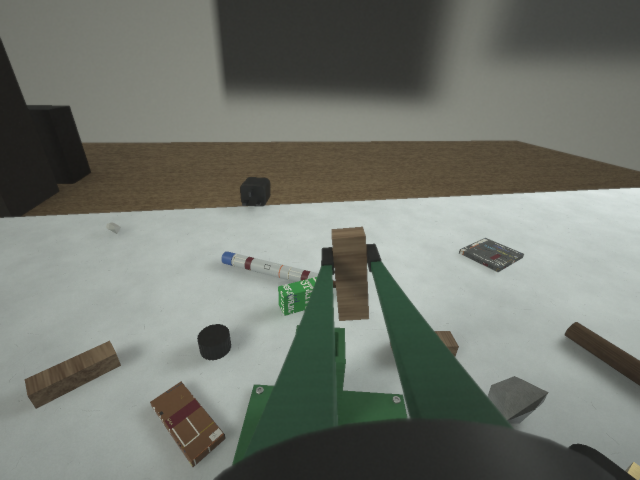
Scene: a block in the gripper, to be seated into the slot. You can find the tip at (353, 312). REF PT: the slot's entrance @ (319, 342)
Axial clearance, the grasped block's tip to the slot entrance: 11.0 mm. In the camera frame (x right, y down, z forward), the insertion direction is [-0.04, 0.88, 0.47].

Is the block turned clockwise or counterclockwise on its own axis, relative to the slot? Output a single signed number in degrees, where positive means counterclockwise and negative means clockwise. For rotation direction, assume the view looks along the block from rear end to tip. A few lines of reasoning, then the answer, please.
Across its tip, its midline runs from (338, 313) to (367, 311)
Matched to the slot, that would run from (338, 313) to (367, 312)
So it's rolled about 2° counterclockwise
So: 2
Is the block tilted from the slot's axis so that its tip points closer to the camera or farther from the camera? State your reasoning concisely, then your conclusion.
If it were straight, the block would be seen about 49° from end-on
It's seen about 53° from end-on
Its rear end leans 53 - 49 = 4° farther from the camera, so its tip points closer to the camera
So: closer
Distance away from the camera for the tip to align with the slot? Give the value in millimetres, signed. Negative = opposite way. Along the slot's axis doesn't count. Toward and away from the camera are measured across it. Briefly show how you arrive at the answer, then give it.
Tip at (353, 312), slot at (319, 342)
Gap along the axis ≈ 11.0 mm
Pushed straight in, it lands at (351, 327)
Its miss has a component of 18.4 px farther from the camera
Scale that way ≈ 1.33 px/mm
Offset = 18.4 / 1.33 = 13.8 mm
So: -13.8
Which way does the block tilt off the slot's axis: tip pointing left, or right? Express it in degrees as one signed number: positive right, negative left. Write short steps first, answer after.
Tip at (353, 312)
30 mm back along its center line: (350, 265)
If it were straight, that would be at (358, 268)
The difference has a component of 8.2 px left
At about 1.94 px/mm, that's 8.2 / 1.94 = 4.2 mm
Its rear end leans asin(4.2 / 30) = 8° that way, so its tip points right
So: 8
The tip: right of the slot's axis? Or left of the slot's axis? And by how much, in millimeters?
right, 17.0 mm
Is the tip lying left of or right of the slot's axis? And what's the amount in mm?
right, 17.0 mm
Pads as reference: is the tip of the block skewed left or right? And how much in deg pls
0°
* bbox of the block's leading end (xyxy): [338, 305, 369, 321]
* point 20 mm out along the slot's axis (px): (321, 314)
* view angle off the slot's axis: 43°
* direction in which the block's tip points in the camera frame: [0.10, 0.92, 0.39]
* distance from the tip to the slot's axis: 21.9 mm
